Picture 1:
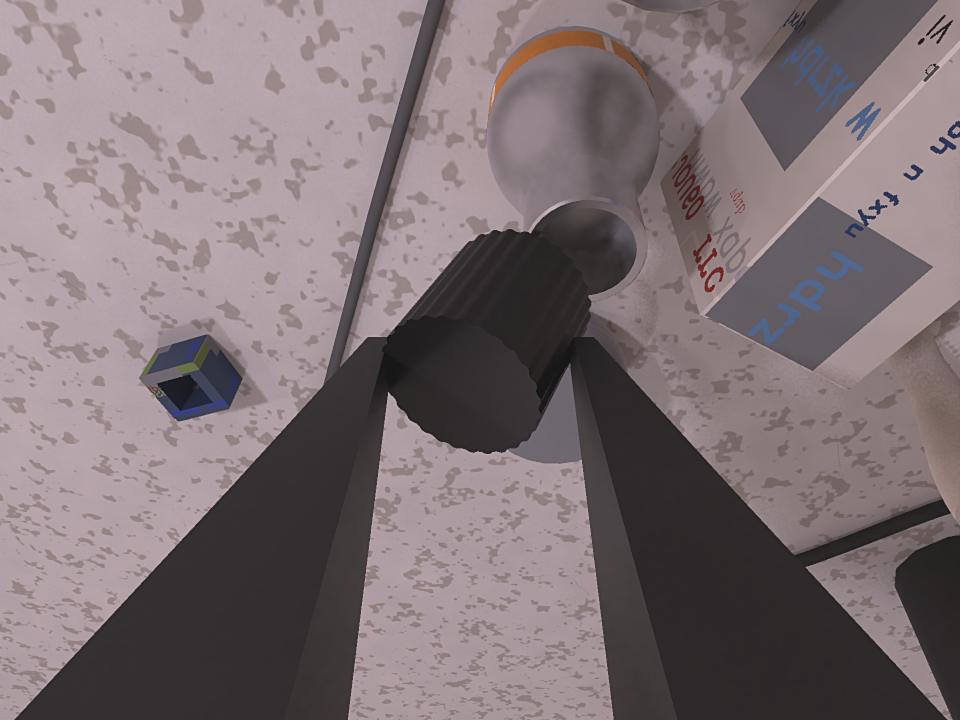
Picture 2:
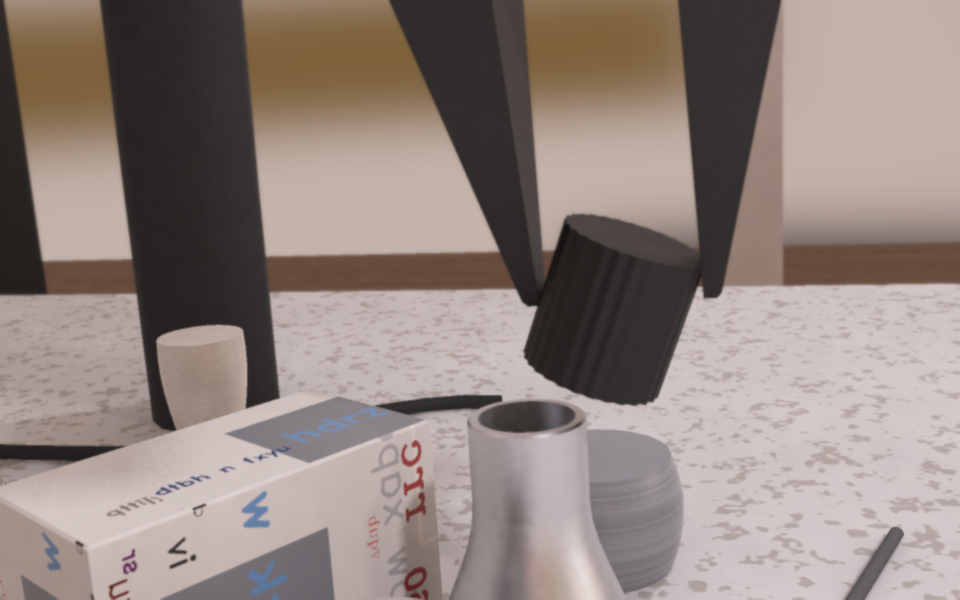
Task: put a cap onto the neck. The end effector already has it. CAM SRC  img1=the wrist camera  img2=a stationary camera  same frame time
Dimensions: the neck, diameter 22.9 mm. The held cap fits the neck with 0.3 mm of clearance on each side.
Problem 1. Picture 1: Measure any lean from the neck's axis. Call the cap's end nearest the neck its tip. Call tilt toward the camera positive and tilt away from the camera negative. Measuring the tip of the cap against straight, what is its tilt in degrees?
-3.1°
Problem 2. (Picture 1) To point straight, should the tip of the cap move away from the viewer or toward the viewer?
toward
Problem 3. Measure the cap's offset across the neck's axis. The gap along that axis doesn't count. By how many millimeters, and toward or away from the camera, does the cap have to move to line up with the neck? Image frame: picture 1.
3 mm toward the camera.
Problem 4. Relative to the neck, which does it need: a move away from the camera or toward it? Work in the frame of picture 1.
toward
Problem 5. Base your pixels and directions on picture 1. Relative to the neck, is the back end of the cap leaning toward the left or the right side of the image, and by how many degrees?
Toward the left side, 19.6 degrees
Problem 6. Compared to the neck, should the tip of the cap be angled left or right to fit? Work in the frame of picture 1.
Left.
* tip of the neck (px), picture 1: (585, 253)
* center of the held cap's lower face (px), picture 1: (519, 296)
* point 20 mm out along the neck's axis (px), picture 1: (592, 319)
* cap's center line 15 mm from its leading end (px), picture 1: (488, 343)
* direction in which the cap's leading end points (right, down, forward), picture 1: [0.38, -0.59, 0.71]
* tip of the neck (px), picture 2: (526, 416)
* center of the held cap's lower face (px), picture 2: (590, 372)
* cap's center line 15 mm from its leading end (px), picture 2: (614, 300)
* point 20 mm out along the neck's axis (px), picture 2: (521, 314)
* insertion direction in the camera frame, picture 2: [0.06, 0.98, 0.21]
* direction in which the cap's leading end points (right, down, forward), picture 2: [-0.27, 0.91, 0.31]
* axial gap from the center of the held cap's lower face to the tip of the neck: 8 mm
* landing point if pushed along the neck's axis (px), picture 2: (592, 410)
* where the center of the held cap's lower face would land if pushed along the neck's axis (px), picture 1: (519, 273)
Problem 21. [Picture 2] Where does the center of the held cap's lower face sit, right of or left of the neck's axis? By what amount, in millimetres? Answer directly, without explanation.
right, 13 mm
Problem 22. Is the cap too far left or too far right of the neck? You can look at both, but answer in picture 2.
right
